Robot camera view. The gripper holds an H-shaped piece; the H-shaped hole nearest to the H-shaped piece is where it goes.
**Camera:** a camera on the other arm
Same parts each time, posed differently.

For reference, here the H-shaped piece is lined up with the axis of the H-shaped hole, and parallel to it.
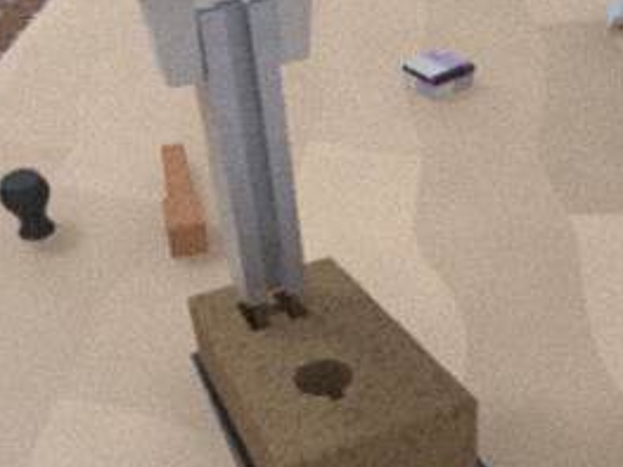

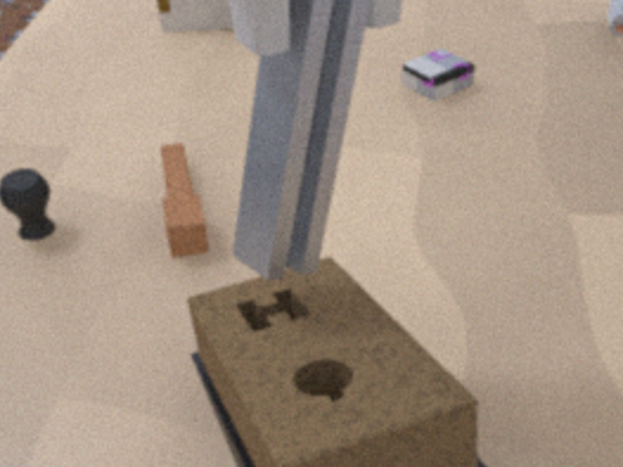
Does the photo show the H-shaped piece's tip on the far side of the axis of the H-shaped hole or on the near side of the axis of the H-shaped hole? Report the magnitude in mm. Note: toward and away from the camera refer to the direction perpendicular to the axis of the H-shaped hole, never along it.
1 mm to the far side
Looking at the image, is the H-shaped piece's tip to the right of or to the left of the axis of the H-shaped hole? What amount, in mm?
2 mm right
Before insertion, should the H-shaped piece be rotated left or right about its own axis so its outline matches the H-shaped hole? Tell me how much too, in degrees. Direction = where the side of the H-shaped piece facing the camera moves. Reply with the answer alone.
16° left
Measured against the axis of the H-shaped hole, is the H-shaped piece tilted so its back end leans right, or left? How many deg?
17° right
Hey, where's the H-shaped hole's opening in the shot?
[272, 309]
